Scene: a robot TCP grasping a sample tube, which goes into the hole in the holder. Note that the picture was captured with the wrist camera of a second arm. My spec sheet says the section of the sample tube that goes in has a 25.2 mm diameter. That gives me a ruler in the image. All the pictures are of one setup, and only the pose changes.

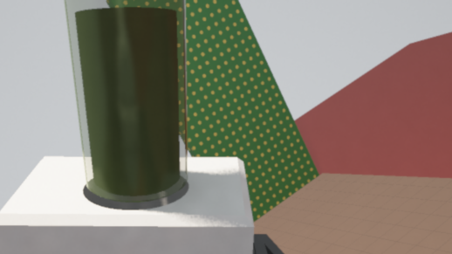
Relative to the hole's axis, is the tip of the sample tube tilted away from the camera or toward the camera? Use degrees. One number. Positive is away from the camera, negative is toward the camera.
0

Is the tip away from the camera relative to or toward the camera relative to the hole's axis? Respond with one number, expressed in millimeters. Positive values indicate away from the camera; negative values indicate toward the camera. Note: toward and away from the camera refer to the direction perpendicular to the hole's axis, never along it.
0.2
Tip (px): [137, 182]
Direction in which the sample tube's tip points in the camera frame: [0.00, 0.87, 0.49]

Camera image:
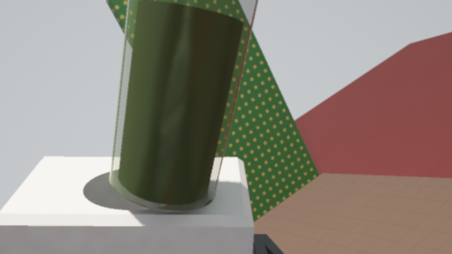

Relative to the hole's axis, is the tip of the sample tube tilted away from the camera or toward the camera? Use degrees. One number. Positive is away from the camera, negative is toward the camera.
2

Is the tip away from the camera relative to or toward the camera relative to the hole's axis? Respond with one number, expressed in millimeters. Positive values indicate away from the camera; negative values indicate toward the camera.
-7.0
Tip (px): [162, 188]
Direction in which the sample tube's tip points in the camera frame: [-0.18, 0.85, 0.49]
